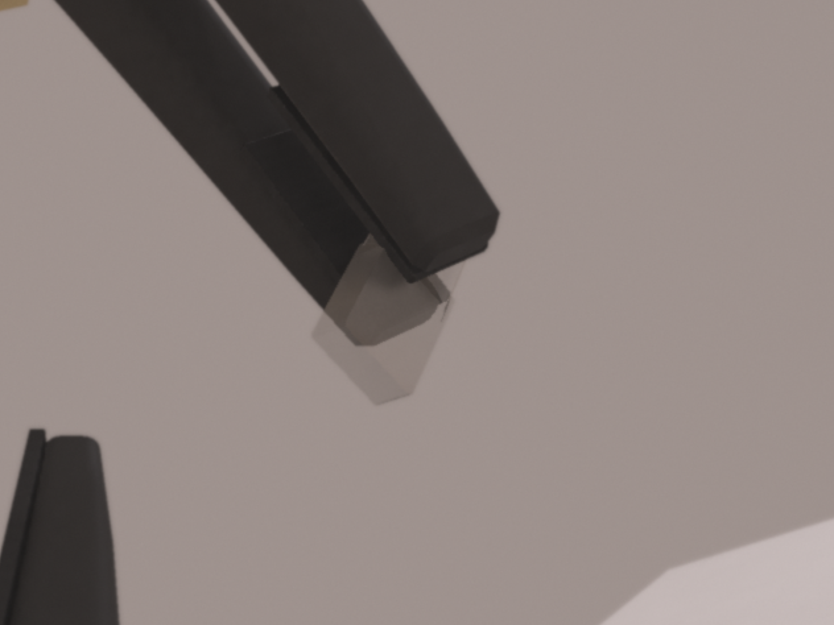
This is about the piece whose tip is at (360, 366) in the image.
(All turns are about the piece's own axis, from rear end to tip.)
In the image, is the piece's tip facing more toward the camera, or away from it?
Toward
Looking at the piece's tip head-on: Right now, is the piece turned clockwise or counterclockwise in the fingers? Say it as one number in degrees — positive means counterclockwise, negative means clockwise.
-25
